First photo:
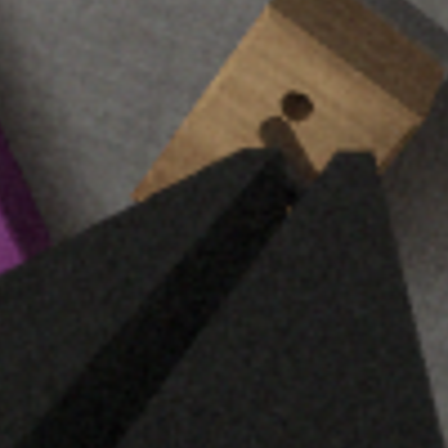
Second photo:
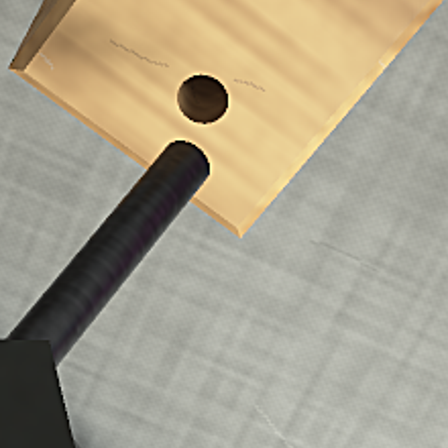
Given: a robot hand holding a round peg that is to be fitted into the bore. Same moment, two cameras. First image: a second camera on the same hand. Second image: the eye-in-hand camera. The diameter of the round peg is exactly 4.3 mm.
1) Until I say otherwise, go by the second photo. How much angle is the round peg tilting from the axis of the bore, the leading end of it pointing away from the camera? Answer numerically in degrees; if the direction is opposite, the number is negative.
-16.3
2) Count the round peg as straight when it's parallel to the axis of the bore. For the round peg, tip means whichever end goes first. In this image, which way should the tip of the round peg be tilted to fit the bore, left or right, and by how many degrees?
Left, 15.7 degrees
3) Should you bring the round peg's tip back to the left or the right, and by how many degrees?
The left, 15.7°
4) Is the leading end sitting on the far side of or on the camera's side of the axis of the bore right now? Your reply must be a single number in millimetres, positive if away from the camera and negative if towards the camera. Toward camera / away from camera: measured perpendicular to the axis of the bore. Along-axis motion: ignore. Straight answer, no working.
1
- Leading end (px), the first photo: (275, 132)
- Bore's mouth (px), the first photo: (296, 106)
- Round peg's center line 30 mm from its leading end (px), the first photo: (300, 180)
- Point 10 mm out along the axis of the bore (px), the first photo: (279, 132)
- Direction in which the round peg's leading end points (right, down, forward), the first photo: [-0.30, -0.27, 0.92]
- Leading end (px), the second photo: (187, 162)
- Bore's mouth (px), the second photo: (202, 99)
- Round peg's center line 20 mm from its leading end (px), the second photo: (76, 297)
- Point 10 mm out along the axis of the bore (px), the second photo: (190, 142)
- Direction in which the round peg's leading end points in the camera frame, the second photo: [0.38, -0.65, 0.66]
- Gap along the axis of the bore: 12 mm
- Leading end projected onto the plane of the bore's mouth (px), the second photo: (202, 108)
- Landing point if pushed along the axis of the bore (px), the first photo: (296, 100)
